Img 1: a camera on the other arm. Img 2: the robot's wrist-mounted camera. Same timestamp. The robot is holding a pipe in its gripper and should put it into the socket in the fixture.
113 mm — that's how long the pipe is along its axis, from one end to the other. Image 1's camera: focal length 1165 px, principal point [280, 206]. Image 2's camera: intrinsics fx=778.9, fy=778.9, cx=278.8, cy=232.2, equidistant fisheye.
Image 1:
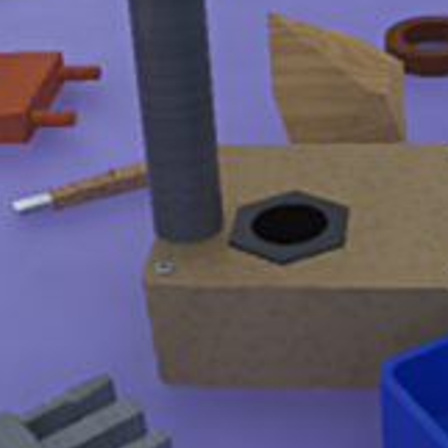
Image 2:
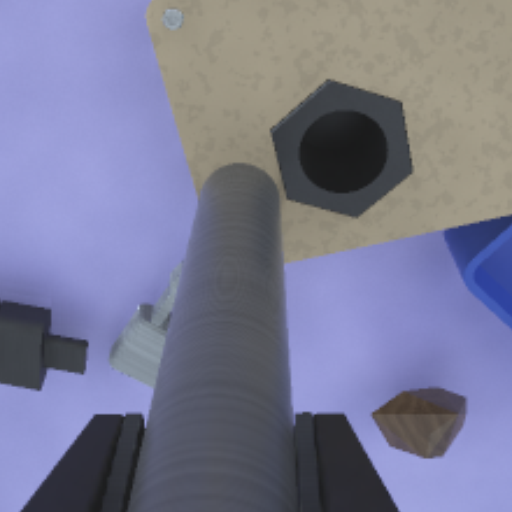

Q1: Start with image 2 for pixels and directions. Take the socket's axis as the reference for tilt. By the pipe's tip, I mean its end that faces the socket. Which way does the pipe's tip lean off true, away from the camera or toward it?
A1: Away

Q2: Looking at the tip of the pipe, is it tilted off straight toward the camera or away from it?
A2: Away

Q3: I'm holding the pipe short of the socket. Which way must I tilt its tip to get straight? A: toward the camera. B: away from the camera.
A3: A

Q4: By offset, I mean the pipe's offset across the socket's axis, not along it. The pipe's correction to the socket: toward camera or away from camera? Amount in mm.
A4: Toward camera, 7 mm.

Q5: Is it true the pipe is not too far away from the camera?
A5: No

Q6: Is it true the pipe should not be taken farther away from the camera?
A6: Yes

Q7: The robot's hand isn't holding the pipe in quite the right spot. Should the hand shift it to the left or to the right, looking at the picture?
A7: It should shift it to the right.

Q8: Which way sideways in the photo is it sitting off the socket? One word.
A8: left

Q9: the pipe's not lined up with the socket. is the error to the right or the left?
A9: to the left
